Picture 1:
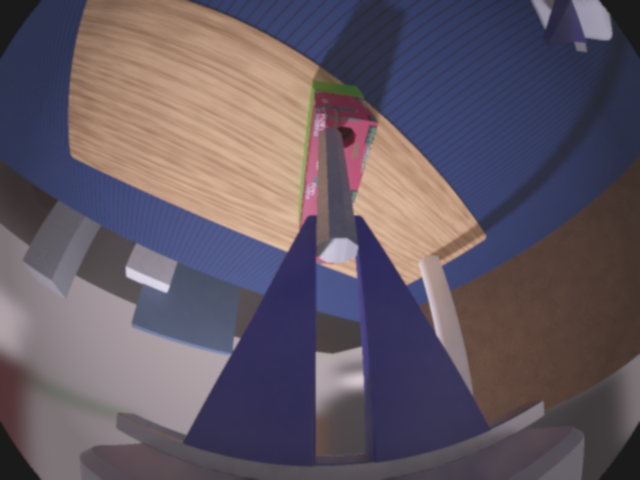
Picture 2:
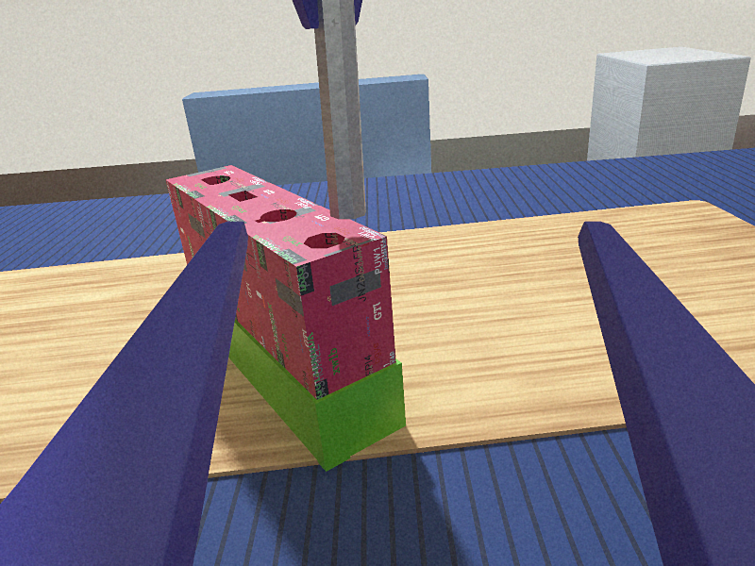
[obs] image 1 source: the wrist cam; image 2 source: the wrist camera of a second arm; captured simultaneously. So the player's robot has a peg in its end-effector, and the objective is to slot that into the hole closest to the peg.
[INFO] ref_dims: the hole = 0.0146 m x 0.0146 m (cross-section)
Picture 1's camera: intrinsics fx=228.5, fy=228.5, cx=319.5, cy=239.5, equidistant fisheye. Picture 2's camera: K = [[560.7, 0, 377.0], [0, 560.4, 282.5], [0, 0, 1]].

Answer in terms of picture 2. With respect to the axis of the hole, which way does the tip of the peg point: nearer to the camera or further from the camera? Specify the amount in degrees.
1 degree nearer

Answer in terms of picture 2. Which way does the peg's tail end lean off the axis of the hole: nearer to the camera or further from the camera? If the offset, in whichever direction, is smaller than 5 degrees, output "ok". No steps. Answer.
ok

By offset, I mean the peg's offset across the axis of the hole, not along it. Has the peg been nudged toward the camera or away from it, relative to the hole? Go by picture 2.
Away from it

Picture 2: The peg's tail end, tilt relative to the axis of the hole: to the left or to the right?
right

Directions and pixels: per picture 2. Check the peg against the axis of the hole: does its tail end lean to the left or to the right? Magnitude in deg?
2 degrees right
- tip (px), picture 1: (329, 137)
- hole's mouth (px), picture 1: (343, 137)
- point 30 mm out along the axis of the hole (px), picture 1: (350, 162)
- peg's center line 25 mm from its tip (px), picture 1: (331, 159)
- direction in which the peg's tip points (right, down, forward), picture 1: [0.00, -0.78, 0.63]
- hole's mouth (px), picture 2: (324, 240)
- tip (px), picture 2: (348, 213)
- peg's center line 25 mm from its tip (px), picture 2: (343, 145)
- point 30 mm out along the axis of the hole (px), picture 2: (314, 160)
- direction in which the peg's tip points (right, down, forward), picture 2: [0.05, 0.90, 0.43]
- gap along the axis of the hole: 0.86 cm
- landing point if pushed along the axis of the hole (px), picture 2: (350, 235)
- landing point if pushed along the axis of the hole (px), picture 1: (328, 131)
